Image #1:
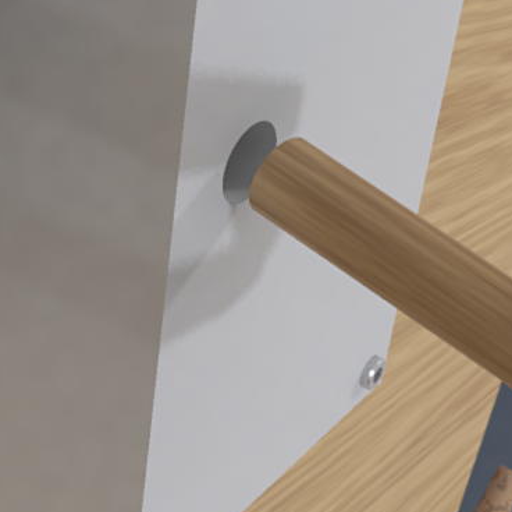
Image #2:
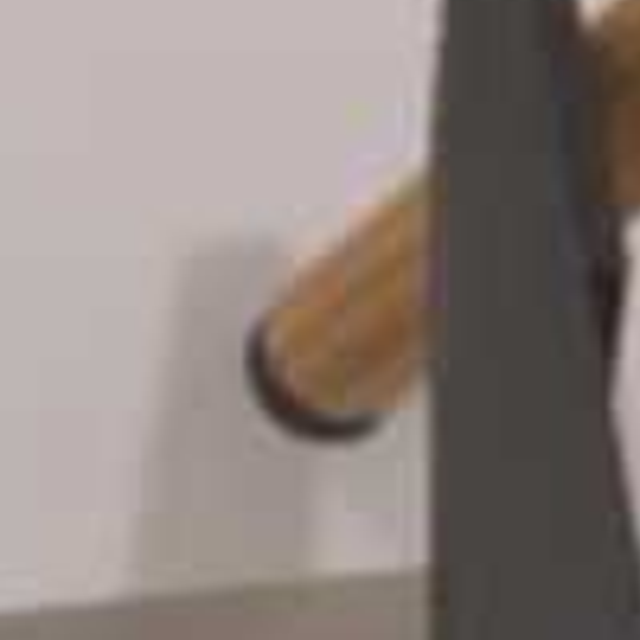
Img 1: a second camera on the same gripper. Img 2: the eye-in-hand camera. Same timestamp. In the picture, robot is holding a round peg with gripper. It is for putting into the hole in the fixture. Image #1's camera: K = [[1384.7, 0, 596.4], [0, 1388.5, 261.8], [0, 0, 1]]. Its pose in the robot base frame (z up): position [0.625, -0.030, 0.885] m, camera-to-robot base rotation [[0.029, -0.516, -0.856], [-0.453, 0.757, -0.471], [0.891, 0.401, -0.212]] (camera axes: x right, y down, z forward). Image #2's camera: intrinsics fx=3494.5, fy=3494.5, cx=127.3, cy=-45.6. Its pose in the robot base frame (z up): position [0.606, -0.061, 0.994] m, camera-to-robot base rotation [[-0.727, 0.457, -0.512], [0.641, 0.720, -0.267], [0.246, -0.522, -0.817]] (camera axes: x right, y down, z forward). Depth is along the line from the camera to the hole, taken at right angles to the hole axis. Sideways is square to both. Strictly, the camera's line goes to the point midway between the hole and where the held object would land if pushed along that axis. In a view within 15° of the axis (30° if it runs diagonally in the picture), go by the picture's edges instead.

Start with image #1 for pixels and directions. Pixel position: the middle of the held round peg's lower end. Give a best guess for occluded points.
[279, 174]
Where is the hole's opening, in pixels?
[250, 162]
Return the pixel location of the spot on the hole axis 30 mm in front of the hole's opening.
[498, 277]
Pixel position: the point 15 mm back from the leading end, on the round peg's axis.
[390, 249]
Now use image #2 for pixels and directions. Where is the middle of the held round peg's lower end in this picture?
[338, 343]
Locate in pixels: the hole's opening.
[322, 370]
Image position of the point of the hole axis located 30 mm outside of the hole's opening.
[492, 122]
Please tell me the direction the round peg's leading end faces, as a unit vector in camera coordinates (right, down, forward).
[-0.36, 0.42, 0.83]
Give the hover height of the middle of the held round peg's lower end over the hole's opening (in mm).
4 mm
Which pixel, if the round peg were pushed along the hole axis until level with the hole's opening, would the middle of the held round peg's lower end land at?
[319, 370]
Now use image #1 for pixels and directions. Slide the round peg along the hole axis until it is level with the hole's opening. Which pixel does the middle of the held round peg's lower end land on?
[250, 161]
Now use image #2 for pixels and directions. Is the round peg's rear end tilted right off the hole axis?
yes
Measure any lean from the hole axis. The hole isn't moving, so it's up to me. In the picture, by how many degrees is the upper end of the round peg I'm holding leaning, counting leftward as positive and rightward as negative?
-9°
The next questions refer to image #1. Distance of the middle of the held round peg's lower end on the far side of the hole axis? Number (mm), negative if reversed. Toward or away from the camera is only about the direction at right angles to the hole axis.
0
